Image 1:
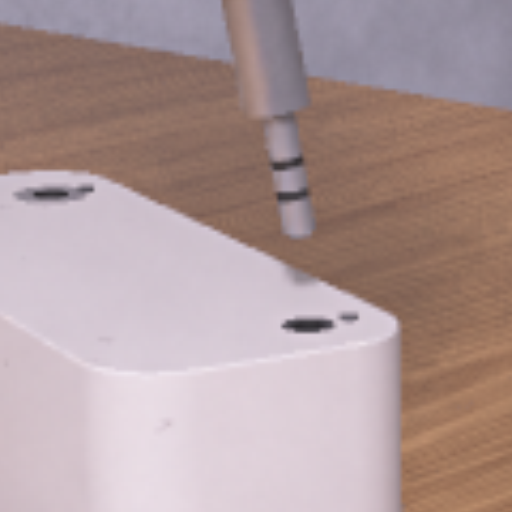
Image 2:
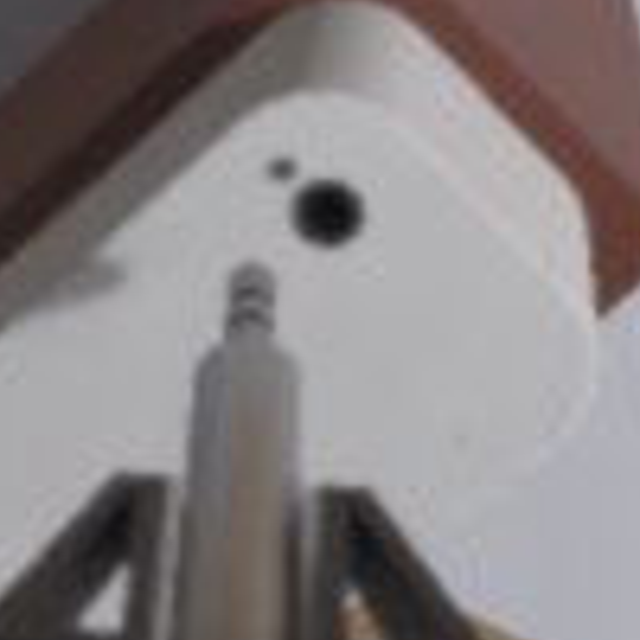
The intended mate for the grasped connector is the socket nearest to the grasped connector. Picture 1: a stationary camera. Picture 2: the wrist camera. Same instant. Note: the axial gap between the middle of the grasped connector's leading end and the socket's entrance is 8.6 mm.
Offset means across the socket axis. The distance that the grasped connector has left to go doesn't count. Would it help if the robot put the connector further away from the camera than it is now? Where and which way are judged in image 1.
No
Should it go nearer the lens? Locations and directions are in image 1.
Yes
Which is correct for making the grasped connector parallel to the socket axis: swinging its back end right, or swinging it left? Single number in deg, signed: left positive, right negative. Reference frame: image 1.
-9
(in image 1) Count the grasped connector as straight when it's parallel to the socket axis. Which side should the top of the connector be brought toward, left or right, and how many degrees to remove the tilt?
Right, 9°
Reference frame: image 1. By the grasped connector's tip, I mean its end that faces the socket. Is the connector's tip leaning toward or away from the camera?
It's leaning away from the camera.
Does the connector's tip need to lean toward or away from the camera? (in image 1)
It needs to lean toward the camera.
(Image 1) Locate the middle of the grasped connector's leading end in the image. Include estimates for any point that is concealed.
[300, 234]
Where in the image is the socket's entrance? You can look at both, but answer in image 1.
[308, 325]
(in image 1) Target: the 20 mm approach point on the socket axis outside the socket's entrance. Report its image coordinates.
[304, 139]
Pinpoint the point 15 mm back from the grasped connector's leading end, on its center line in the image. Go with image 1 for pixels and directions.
[275, 98]
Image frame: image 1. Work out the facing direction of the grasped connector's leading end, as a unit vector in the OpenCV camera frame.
[0.14, 0.93, 0.34]
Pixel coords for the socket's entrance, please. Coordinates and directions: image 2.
[327, 213]
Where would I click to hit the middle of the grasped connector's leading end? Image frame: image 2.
[252, 279]
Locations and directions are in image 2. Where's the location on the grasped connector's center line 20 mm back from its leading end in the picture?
[244, 431]
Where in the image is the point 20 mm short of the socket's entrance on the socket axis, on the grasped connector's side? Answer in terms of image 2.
[306, 314]
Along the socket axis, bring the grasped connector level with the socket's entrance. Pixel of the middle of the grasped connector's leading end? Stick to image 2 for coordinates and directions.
[264, 238]
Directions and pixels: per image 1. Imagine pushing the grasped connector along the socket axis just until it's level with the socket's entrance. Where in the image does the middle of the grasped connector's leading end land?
[302, 312]
